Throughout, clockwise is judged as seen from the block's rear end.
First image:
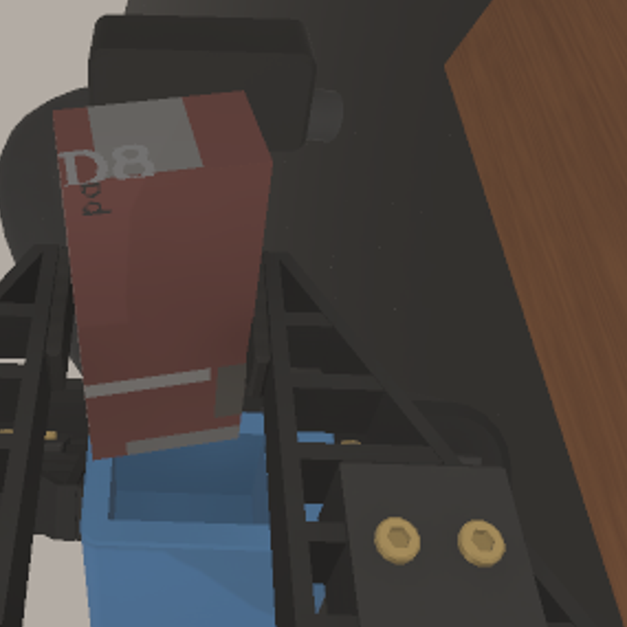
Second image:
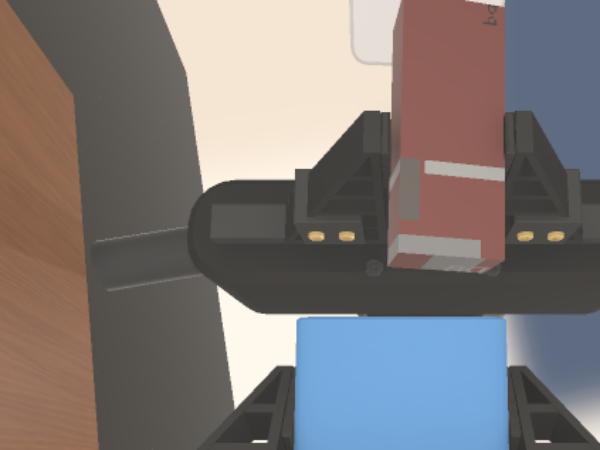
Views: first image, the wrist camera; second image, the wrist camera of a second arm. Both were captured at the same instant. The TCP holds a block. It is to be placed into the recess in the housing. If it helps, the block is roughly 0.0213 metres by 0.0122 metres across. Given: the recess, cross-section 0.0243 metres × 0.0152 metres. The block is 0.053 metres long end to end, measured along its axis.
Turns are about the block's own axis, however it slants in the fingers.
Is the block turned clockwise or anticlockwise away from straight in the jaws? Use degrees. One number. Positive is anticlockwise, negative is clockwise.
11
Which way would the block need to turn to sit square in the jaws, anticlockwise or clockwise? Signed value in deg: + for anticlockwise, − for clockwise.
-11
